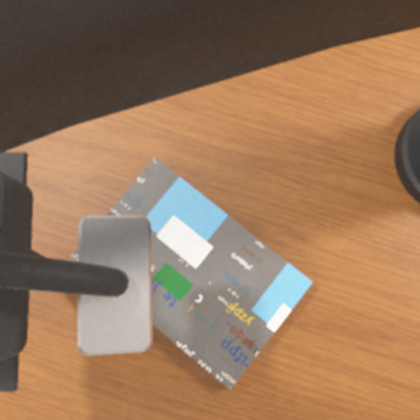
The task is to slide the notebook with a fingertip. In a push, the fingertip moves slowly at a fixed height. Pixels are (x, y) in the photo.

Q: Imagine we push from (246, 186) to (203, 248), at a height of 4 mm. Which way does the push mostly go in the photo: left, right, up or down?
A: down

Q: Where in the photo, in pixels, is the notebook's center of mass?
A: (191, 269)

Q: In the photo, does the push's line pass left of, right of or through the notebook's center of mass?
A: Through it

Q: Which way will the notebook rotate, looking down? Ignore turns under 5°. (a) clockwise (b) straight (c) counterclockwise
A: b
